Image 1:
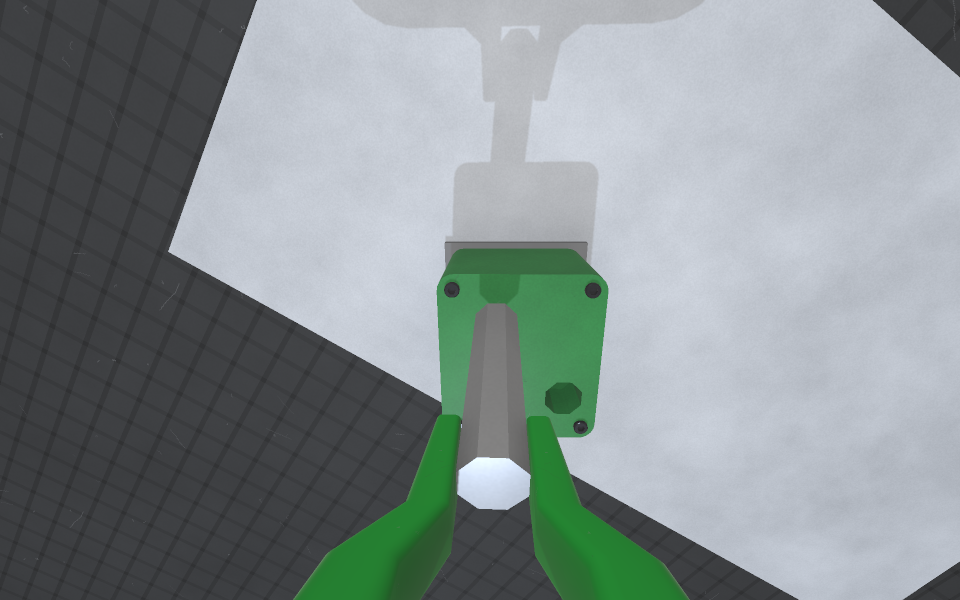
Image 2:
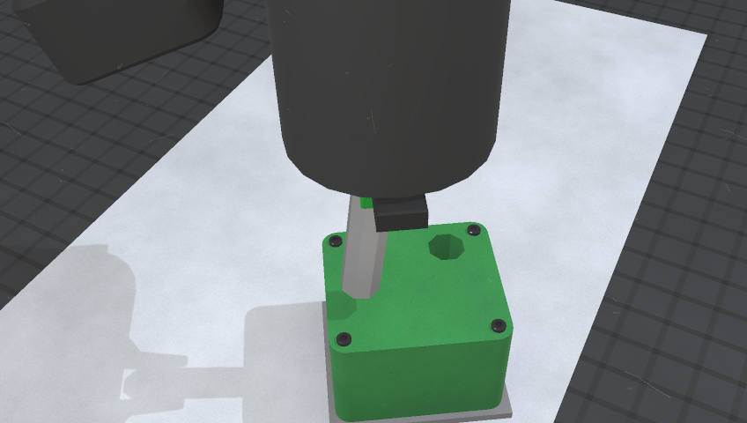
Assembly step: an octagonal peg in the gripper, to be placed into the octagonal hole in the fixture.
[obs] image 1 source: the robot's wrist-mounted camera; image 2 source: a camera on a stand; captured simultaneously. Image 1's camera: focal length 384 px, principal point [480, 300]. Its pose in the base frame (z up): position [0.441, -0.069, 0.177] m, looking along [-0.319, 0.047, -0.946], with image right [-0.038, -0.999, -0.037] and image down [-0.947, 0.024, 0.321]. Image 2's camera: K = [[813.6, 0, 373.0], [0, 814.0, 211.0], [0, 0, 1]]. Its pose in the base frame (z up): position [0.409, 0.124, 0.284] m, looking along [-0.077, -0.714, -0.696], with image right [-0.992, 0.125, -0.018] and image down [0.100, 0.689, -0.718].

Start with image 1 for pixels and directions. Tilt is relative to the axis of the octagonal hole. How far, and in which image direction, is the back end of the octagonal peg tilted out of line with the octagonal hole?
2° to the left
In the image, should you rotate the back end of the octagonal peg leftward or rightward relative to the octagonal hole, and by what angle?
Rightward, 2°
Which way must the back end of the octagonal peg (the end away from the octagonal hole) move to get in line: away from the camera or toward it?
Toward it
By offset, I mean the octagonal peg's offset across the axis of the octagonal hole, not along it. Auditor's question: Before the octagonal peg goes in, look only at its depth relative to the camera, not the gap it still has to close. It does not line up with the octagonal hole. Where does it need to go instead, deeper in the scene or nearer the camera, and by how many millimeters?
Deeper in the scene, 41 mm
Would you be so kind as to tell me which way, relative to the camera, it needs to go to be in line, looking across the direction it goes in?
Away from the camera
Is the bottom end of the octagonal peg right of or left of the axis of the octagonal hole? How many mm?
left, 18 mm
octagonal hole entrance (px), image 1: [563, 398]
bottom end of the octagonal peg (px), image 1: [496, 321]
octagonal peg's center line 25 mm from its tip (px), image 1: [495, 366]
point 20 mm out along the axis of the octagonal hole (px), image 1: [573, 432]
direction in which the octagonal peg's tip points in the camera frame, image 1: [0.05, -0.43, 0.90]
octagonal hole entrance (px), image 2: [446, 246]
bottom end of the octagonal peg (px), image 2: [359, 284]
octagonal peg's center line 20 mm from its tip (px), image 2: [365, 246]
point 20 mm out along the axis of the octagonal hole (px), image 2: [448, 210]
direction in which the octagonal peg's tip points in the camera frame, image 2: [-0.10, 0.71, 0.69]
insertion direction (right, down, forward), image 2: [0.02, 0.72, 0.70]
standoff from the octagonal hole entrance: 12 mm
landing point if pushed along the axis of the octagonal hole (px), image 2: [360, 305]
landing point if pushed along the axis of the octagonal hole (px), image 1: [496, 309]
